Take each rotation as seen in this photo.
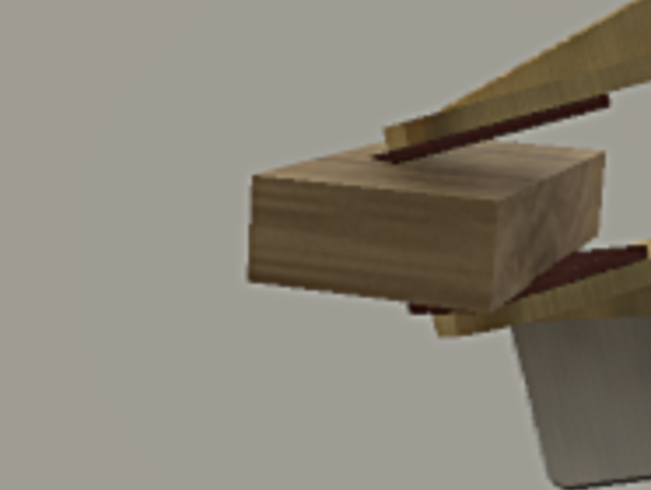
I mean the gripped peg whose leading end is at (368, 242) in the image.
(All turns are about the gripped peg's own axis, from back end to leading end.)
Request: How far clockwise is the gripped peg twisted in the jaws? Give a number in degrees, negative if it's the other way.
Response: 19

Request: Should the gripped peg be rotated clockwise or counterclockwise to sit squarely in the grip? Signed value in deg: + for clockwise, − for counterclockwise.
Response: -19
